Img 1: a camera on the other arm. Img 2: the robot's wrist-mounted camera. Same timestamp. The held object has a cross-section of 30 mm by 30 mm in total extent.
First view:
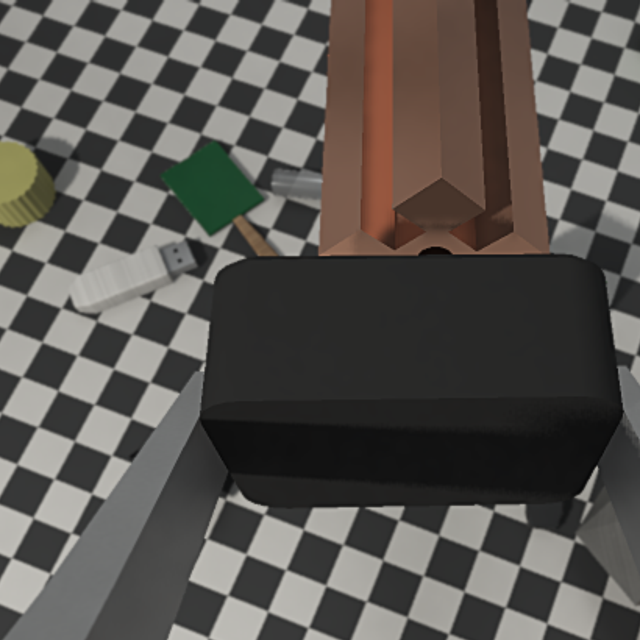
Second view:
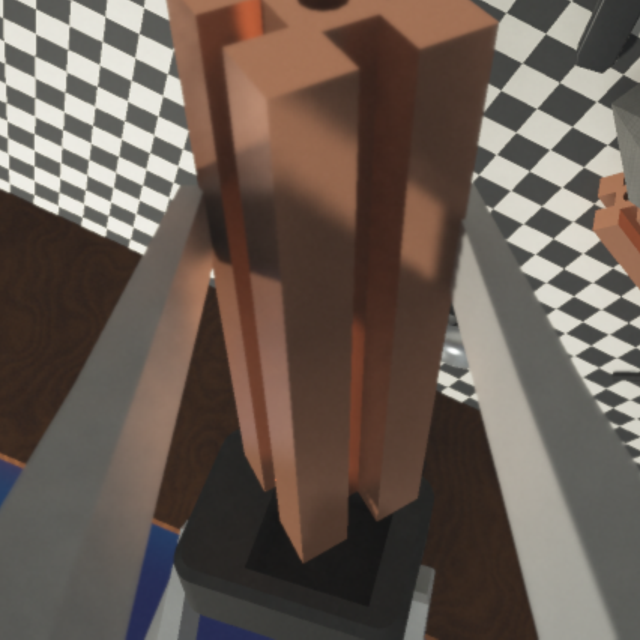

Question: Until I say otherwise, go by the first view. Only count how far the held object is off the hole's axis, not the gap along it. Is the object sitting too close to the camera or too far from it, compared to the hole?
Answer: Too far
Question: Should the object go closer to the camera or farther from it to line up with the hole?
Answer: Closer
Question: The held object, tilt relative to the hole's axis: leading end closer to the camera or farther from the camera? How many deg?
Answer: farther, 0.4 degrees
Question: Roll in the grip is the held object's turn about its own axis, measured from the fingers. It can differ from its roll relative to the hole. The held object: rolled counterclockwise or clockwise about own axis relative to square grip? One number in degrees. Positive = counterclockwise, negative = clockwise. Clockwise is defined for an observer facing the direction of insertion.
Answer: +28.8
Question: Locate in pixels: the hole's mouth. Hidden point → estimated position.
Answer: (439, 324)
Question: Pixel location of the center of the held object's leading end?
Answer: (435, 257)
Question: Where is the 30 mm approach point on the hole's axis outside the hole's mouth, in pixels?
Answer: (435, 185)
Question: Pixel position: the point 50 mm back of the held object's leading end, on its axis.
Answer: (430, 58)
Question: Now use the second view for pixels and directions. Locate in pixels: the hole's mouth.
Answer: (325, 525)
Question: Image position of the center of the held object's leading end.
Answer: (329, 475)
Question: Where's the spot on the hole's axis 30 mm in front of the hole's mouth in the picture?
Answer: (323, 467)
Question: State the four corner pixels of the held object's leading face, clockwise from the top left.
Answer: (244, 454), (351, 400), (417, 498), (303, 563)
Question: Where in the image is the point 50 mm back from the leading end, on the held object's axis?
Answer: (327, 353)
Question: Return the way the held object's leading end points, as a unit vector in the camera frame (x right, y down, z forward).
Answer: [0.00, 0.69, 0.72]
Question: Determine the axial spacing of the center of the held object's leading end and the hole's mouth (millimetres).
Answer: 17 mm
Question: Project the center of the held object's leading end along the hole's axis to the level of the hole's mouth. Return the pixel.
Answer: (329, 508)
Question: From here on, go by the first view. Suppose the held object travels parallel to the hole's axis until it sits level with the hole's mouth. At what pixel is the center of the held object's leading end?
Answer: (437, 339)
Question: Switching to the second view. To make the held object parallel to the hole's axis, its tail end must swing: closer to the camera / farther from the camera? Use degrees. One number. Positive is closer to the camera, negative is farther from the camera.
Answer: -0.5
